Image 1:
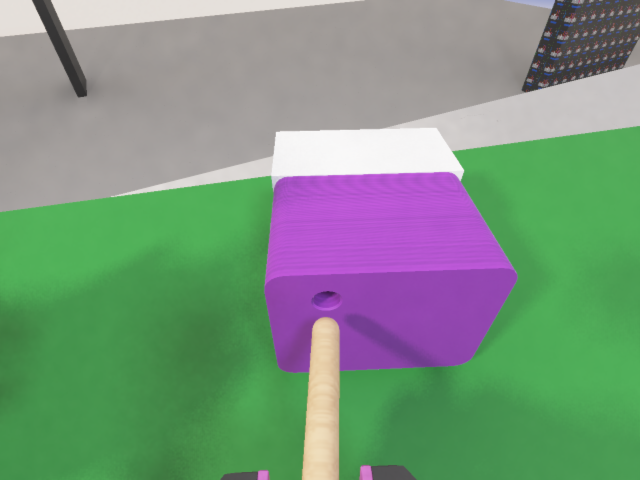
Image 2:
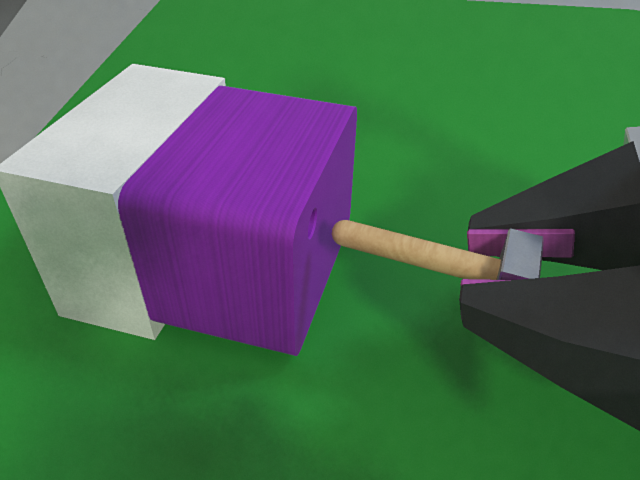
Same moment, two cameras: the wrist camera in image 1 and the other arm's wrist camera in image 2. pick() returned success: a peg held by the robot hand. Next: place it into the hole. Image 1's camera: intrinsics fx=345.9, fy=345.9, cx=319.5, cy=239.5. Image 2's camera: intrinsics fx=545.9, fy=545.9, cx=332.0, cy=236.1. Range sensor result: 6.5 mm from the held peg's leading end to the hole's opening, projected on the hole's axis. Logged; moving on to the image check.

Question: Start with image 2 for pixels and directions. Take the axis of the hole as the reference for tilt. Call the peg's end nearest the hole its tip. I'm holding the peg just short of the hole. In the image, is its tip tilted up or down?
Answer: Up

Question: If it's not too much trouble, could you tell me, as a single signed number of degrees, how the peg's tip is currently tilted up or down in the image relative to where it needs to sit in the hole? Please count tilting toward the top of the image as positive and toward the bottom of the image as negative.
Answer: +3°

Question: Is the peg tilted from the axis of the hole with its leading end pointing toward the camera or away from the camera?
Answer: away

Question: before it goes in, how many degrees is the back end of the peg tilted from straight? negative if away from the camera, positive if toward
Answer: +4°
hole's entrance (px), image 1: [326, 301]
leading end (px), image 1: [326, 319]
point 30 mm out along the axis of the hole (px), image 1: [333, 397]
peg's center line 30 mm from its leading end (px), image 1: [322, 425]
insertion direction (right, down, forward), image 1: [-0.04, -0.68, 0.73]
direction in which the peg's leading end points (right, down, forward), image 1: [0.04, -0.68, 0.73]
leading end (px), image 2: [332, 229]
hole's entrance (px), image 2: [312, 223]
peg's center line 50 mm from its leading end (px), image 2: [498, 273]
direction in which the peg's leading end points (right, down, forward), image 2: [-0.94, -0.25, 0.23]
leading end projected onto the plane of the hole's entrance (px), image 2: [312, 225]
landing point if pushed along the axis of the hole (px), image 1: [325, 302]
